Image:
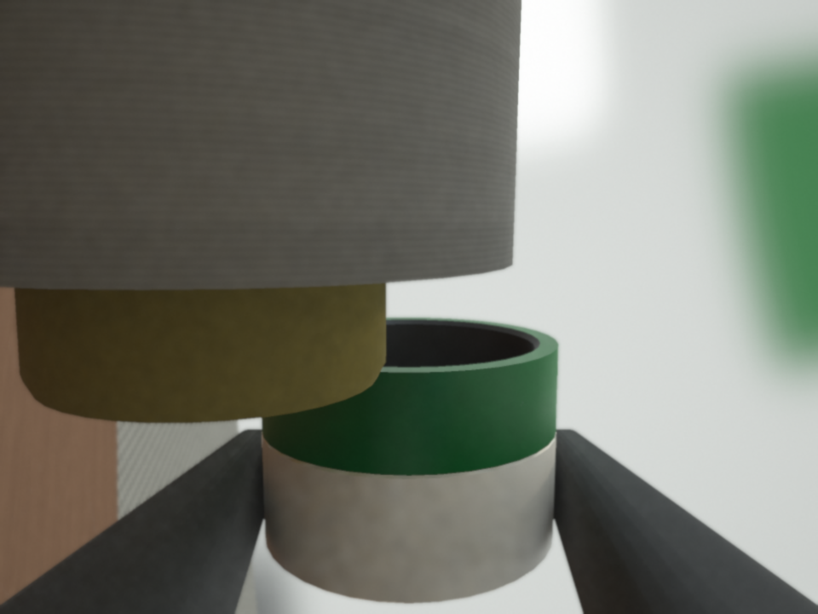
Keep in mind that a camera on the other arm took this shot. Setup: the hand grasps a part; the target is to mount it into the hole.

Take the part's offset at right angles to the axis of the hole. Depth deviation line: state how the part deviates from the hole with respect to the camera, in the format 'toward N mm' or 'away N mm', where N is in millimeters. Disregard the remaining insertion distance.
toward 27.5 mm
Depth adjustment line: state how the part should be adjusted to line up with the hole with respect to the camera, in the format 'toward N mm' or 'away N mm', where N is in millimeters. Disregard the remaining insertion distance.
away 27.5 mm
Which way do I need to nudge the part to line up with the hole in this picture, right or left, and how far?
Right, 18.4 mm
